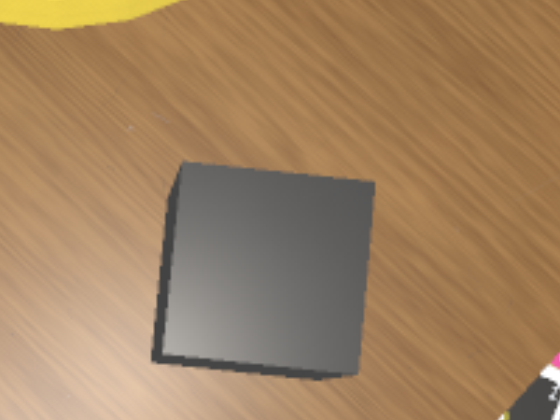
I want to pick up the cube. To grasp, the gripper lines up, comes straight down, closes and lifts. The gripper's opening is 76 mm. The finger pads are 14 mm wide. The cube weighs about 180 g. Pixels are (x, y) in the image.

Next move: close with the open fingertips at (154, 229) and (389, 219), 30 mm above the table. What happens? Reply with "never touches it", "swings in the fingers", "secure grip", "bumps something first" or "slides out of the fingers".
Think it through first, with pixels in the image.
Way in: clear.
The fingers overlap it by 28 mm from their tips.
Width at the pads: 61 mm
Once gripped, the pads press on it about 5° from head-on.
Weight: about 180 g
Center of mass: (254, 278), 18 mm horizontally from the middle of where it's gripped
The pads can hold that.
Answer: secure grip
